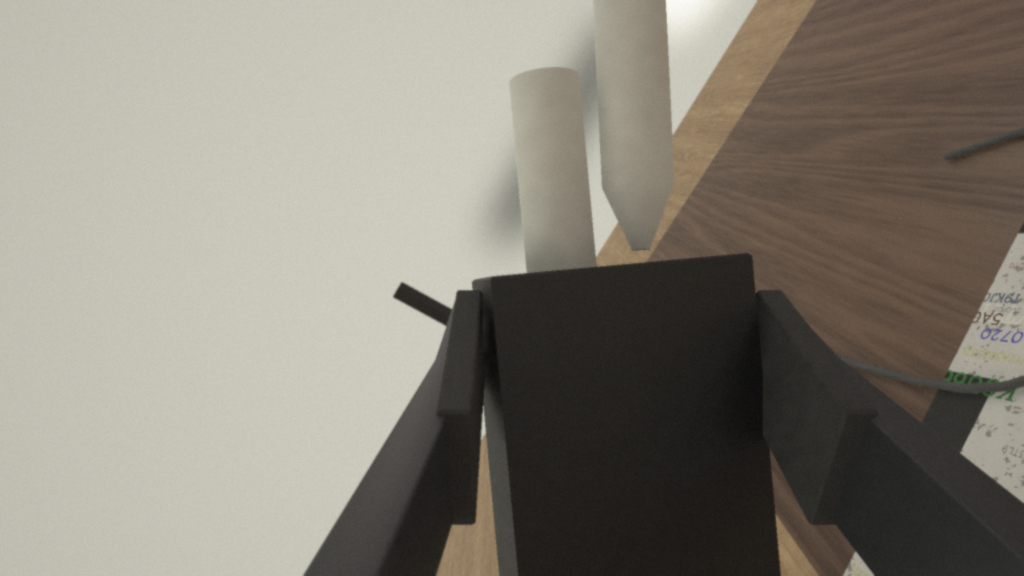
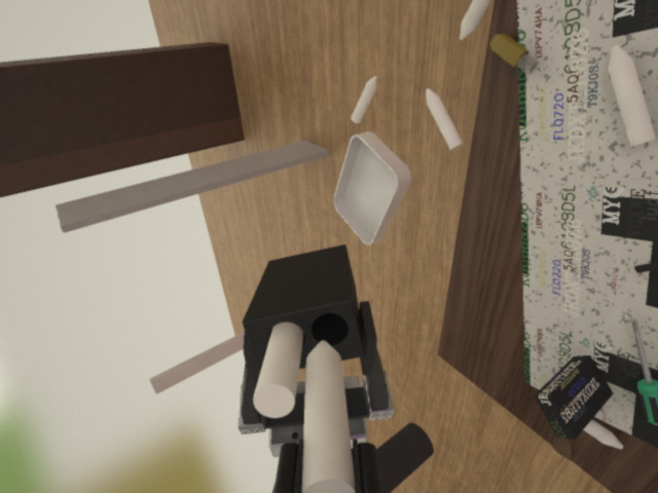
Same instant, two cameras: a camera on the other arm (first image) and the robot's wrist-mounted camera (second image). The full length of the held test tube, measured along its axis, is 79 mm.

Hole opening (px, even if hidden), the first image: (652, 262)
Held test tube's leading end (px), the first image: (640, 249)
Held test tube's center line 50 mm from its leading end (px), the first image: (630, 26)
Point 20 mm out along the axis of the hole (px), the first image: (644, 177)
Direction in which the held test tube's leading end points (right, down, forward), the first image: [0.05, 1.00, 0.01]
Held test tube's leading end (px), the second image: (323, 344)
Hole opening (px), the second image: (329, 329)
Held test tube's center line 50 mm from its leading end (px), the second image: (326, 422)
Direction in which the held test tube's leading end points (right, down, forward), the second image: [-0.04, -0.32, 0.95]
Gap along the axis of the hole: 0.30 cm
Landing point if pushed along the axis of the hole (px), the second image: (323, 340)
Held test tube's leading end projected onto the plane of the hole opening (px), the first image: (642, 263)
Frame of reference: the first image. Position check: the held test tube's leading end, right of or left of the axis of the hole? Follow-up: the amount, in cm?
Left, 0.22 cm
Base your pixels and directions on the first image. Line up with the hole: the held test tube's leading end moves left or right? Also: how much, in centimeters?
Right, 0.22 cm
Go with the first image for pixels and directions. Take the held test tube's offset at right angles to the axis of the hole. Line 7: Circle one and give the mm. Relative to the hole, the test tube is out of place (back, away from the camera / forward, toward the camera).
Forward, toward the camera, 6.7 mm
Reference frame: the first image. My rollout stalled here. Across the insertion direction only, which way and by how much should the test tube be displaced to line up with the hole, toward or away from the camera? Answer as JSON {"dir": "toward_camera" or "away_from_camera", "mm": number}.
{"dir": "away_from_camera", "mm": 6.7}
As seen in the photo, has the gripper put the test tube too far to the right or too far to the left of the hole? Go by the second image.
It has put it too far to the left.
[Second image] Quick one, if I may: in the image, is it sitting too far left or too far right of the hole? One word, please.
left
